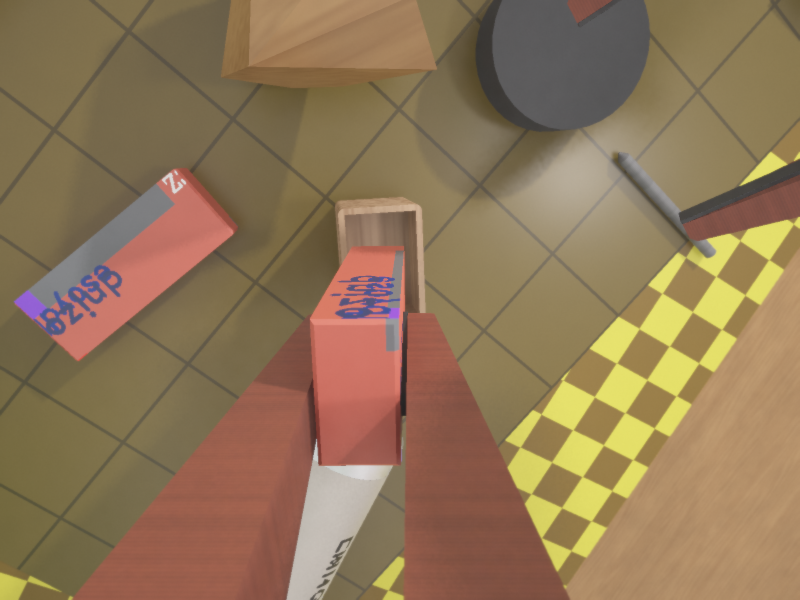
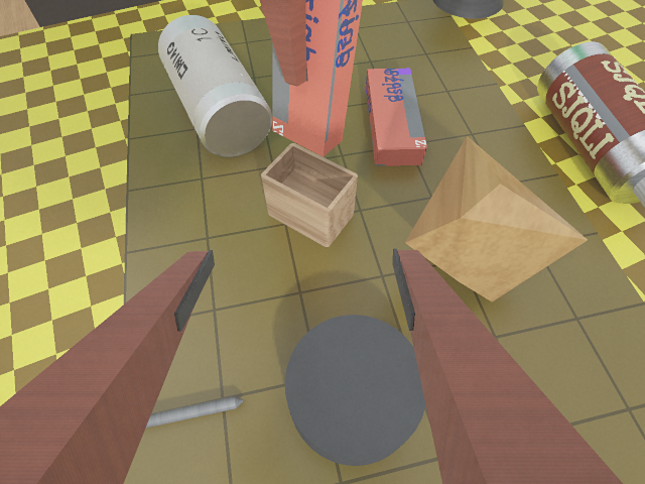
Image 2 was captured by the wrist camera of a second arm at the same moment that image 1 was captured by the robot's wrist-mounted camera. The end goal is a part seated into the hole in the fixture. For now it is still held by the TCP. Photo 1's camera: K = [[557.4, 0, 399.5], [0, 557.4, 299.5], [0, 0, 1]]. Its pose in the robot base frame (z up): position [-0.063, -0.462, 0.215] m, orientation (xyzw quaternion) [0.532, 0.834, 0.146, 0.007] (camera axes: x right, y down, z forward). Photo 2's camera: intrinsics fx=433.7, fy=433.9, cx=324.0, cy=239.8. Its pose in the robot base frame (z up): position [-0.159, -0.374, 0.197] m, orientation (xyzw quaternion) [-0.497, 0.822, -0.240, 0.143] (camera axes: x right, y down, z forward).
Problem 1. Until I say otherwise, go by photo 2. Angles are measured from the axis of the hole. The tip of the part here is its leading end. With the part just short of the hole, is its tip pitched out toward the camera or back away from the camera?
Out toward the camera
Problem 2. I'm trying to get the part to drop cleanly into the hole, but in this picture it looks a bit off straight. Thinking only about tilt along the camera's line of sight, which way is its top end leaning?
Away from the camera
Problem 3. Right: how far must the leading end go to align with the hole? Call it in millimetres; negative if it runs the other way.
+0.3
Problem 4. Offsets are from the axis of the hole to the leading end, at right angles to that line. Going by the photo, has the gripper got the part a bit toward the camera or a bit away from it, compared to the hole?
A bit away from the camera, 4.5 mm.
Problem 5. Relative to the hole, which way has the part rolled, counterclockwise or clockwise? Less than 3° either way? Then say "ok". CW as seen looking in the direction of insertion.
ok
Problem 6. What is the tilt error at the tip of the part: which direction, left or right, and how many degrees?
Left, 5.3°
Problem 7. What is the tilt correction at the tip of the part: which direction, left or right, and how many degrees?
Right, 5.3°
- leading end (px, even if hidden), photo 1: (379, 292)
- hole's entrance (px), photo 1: (383, 267)
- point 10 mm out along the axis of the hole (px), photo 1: (387, 274)
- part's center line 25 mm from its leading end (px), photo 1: (373, 319)
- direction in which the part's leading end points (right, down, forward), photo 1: [0.02, -0.27, 0.96]
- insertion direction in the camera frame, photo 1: [-0.14, -0.25, 0.96]
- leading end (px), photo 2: (307, 137)
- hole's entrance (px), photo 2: (309, 175)
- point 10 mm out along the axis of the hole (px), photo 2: (308, 160)
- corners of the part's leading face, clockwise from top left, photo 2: (275, 132), (293, 119), (339, 142), (322, 156)
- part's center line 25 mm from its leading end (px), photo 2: (311, 82)
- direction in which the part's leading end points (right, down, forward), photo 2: [-0.09, 0.65, 0.76]
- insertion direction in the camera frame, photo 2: [0.00, 0.54, 0.84]
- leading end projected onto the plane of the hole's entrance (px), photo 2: (308, 167)
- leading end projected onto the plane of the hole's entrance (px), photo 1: (372, 277)
